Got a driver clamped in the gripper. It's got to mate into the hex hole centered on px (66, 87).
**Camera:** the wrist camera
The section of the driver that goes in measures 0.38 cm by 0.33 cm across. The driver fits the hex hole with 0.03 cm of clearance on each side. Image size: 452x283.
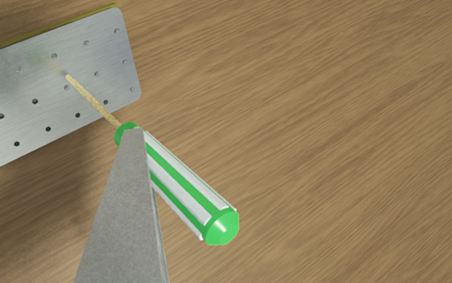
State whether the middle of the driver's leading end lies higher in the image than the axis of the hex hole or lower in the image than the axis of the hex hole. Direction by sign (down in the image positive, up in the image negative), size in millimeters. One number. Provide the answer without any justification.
-9.3

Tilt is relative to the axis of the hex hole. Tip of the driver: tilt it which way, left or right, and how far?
2° to the right

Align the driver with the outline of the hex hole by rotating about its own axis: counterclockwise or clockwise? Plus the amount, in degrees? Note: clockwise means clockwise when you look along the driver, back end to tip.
Can't tell exactly from this view: somewhere between 30° clockwise and 18° counterclockwise. A closer look or another angle would help.

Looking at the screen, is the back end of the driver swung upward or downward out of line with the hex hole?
downward
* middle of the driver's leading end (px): (67, 76)
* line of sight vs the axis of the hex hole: 23°
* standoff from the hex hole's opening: 5.0 mm
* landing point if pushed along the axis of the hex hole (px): (65, 75)
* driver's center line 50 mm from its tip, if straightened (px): (93, 98)
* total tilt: 5°
